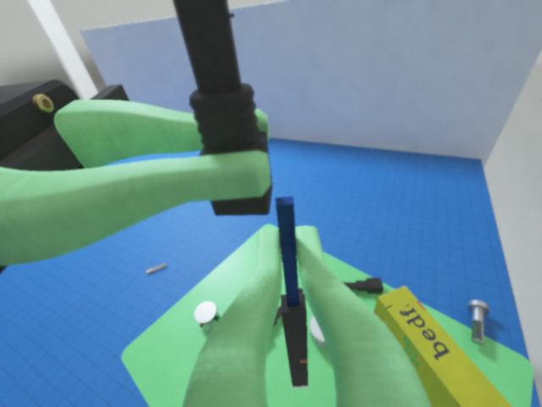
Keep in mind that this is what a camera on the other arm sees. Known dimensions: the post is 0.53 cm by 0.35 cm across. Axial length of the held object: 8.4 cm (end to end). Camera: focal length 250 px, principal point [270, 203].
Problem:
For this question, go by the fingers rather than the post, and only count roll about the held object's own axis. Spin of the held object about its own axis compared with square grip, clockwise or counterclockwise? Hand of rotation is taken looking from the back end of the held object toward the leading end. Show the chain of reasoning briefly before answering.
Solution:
Across its leading end, its midline runs from [219, 200] to [271, 199]
Square in the fingers, that would run from [219, 201] to [271, 197]
So it's rolled about 5° clockwise
Answer: Clockwise

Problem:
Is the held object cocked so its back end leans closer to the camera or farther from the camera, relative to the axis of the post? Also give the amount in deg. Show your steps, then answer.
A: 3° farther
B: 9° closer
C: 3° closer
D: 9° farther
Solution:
Leading end at [245, 199]
30 mm back along its center line: [221, 94]
If it were straight, that would be at [222, 92]
The difference has a component of 2.0 px closer to the camera
At about 1.31 px/mm, that's 2.0 / 1.31 = 1.5 mm
Its back end leans asin(1.5 / 30) = 3° that way, so its leading end points farther from the camera
Answer: C

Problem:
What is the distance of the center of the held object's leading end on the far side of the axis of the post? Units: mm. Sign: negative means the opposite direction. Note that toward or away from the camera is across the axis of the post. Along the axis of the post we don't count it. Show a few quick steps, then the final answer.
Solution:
Leading end at [245, 199], post at [284, 200]
Gap along the axis ≈ 0.8 mm
Pushed straight on, it lands at [245, 201]
Its miss has a component of 4.5 px farther from the camera
Scale that way ≈ 2.12 px/mm
Offset = 4.5 / 2.12 = 2.1 mm
Answer: +2.1

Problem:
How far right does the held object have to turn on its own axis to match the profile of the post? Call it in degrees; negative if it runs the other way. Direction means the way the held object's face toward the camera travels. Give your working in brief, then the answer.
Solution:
Across its leading end, its midline runs from [219, 200] to [271, 199]
Matched to the post, that would run from [219, 201] to [271, 197]
So it's rolled about 5° left
Answer: +5

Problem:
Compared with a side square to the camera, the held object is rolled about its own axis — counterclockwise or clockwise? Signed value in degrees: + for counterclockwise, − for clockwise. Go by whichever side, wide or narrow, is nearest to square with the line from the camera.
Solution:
-17
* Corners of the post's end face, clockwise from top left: [275, 197], [293, 196], [294, 203], [275, 205]
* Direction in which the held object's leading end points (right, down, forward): [0.10, 0.74, 0.67]
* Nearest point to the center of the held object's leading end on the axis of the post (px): [284, 198]
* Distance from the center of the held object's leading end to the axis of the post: 11.5 mm
